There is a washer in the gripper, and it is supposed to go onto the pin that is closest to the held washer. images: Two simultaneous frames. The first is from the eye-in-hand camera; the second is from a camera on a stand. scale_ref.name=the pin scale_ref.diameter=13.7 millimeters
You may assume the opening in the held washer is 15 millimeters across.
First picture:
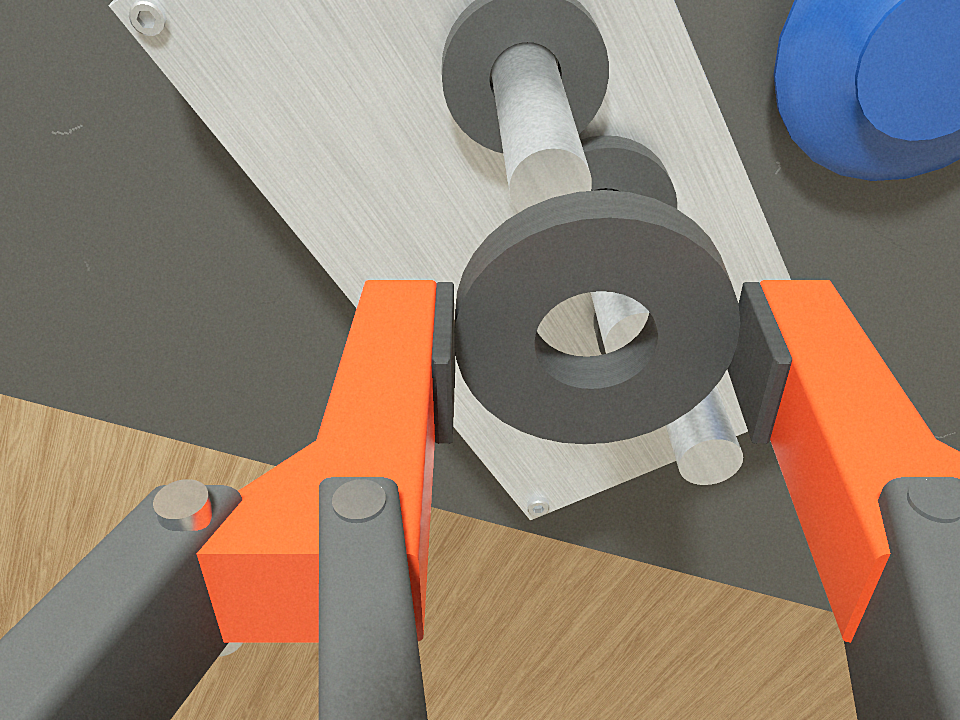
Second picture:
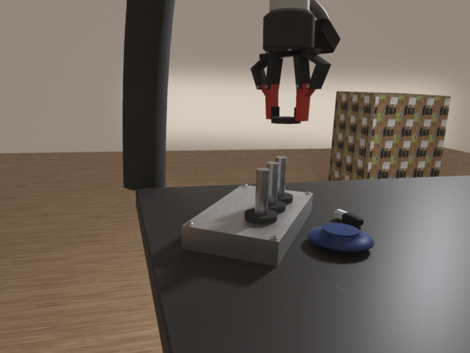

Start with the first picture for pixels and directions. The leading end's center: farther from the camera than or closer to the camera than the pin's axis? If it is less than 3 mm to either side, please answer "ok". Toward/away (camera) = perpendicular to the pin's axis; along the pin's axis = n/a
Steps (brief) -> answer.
The first picture: leading end at (590, 310), pin at (550, 186)
The second picture: leading end at (285, 122), pin at (281, 157)
Let g be the gap along the axis, d the offset away from the first picture's camera, and s the offset to the right in the first picture
s ≈ 1.5 mm
In the first picture it looks 16.3 mm out along the axis: 0.48 g + 0.88 d - 0.01 s = 16.3
In the second picture it looks 40.6 mm out along the axis: 0.98 g - 0.16 d - 0.08 s = 40.6
Solving: g = 40.9 mm, d = -3.8 mm
Answer: Closer
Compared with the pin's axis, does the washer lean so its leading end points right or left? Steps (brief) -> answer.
Leading end at (590, 310)
10 mm back along its center line: (598, 359)
If it were straight, that would be at (602, 359)
The difference has a component of 4.0 px left
At about 8.47 px/mm, that's 4.0 / 8.47 = 0.5 mm
Its back end leans asin(0.5 / 10) = 3° that way, so its leading end points right
Answer: Right
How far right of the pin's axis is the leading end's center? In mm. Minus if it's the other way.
1.5
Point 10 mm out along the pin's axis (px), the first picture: (557, 217)
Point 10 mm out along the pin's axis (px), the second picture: (281, 149)
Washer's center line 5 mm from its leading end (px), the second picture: (286, 118)
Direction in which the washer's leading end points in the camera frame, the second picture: [0.00, 0.98, 0.20]
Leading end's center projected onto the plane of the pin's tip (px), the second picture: (283, 157)
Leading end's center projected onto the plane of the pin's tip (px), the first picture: (554, 164)
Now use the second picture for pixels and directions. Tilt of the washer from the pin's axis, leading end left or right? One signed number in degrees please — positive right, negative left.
2
